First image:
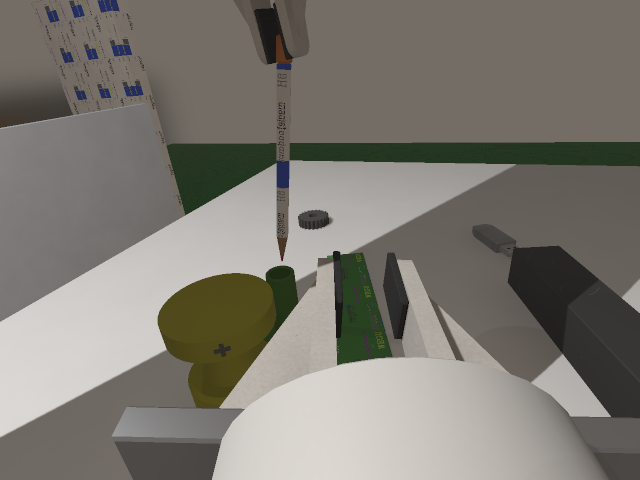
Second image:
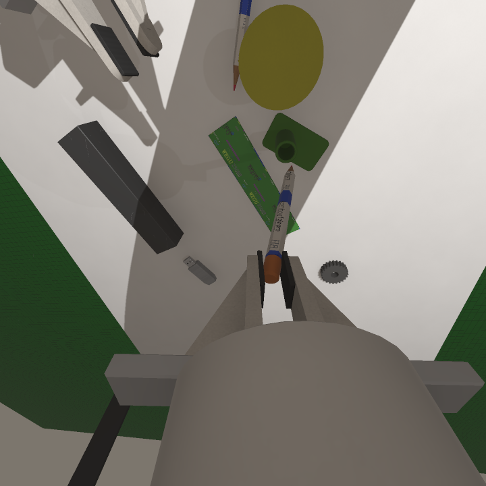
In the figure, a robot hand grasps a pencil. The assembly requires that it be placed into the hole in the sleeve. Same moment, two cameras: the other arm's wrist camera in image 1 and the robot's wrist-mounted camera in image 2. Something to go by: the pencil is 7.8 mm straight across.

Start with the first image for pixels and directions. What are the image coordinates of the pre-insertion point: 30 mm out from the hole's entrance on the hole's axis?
(272, 225)

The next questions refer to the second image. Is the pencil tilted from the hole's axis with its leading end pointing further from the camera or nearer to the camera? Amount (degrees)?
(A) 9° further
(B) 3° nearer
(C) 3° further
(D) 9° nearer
B

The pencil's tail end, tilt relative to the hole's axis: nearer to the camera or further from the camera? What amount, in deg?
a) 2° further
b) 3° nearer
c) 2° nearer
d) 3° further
d

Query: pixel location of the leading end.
(291, 165)

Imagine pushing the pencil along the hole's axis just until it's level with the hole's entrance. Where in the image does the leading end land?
(291, 165)

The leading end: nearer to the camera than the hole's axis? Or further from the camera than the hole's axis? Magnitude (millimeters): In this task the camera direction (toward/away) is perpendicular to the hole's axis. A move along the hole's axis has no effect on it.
11 mm further

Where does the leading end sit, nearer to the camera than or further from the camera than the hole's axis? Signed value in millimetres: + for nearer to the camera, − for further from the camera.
-11

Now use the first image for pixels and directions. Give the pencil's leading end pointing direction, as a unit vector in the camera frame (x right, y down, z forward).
[-0.05, 0.90, 0.43]

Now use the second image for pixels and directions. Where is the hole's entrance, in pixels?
(286, 152)

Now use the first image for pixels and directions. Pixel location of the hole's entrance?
(279, 272)

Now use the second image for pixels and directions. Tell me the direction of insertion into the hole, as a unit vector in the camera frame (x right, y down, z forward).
[0.12, -0.58, 0.81]

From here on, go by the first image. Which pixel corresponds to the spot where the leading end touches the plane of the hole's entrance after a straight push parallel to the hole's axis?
(282, 262)

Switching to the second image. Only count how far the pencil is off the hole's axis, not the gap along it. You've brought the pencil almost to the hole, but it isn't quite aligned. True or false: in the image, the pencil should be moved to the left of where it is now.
True

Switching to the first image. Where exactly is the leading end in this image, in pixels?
(282, 261)

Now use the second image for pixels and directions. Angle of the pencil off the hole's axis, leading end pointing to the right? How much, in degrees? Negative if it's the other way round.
7

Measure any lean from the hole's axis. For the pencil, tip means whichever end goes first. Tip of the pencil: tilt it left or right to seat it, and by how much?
Left by 7°
